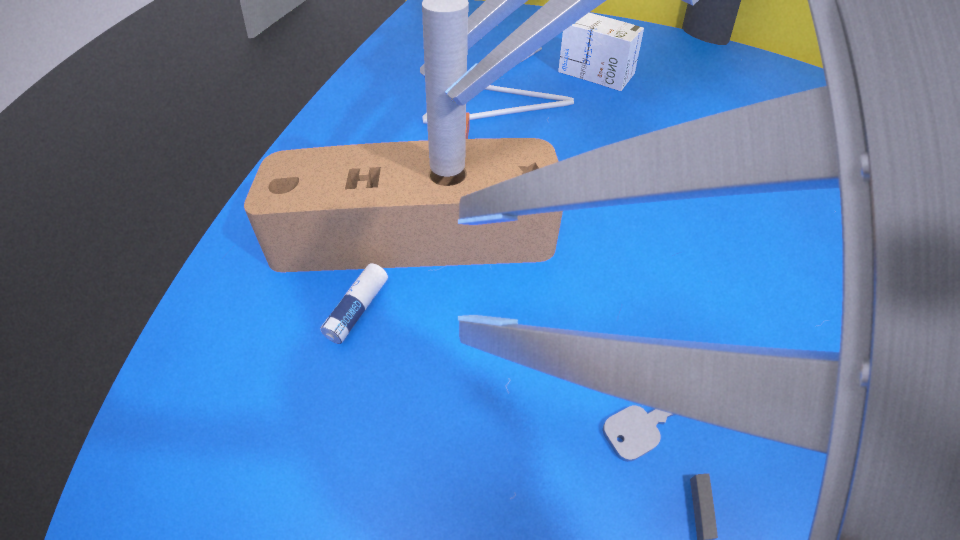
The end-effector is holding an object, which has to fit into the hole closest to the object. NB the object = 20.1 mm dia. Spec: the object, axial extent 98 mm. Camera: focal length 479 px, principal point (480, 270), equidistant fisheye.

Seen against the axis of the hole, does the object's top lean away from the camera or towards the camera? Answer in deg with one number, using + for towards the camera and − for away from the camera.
6.7
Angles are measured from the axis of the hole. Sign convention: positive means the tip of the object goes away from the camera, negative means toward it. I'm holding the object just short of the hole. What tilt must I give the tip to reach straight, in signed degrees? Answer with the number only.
-6.7
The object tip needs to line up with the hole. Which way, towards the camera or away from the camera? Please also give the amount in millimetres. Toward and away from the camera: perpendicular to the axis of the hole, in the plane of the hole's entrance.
0 mm
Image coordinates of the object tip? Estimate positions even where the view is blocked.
(447, 164)
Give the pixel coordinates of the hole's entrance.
(447, 173)
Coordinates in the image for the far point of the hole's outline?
(447, 163)
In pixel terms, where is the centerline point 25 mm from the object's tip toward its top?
(446, 129)
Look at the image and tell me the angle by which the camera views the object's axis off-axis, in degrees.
46.8
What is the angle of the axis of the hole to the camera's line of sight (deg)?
52.3
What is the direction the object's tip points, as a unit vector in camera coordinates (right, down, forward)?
[-0.03, 0.56, 0.83]
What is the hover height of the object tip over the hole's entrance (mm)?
7
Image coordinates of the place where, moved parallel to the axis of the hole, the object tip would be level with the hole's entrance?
(447, 173)
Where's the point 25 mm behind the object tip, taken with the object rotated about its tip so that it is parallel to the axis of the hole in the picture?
(446, 126)
